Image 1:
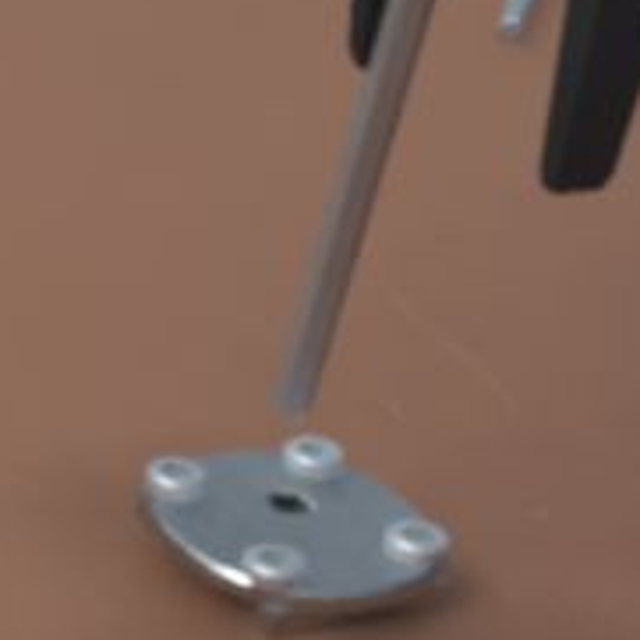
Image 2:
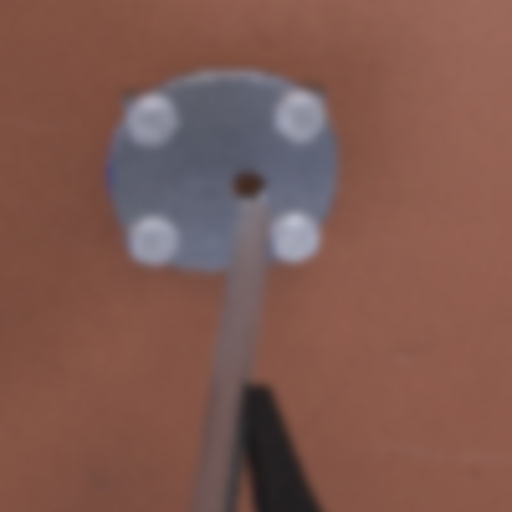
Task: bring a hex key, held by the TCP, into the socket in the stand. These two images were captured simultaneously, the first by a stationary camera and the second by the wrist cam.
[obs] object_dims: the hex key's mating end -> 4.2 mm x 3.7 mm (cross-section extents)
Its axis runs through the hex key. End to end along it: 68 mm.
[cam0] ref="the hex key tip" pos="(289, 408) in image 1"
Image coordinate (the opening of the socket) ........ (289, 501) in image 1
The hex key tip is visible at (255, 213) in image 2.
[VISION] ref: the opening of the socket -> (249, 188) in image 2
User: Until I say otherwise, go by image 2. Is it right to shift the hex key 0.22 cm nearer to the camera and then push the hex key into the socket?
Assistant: Not yet. That move goes the wrong way. Swing the hex key's back end 9° to the right, pivoting on its tip. Move the hex key 0.22 cm further from the camera. Then guide it straight in.
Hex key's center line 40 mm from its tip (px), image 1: (392, 64)
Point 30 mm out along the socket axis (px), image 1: (335, 235)
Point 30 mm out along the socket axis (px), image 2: (272, 309)
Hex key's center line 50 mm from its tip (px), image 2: (219, 468)
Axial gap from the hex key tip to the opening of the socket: 1.11 cm
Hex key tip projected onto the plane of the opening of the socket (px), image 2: (247, 172)
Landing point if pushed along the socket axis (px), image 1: (273, 504)

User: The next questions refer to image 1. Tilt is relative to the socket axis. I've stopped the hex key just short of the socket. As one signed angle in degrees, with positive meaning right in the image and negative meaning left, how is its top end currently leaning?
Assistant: 6°

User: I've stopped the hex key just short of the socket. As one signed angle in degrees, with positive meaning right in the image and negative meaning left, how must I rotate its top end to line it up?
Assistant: -6°
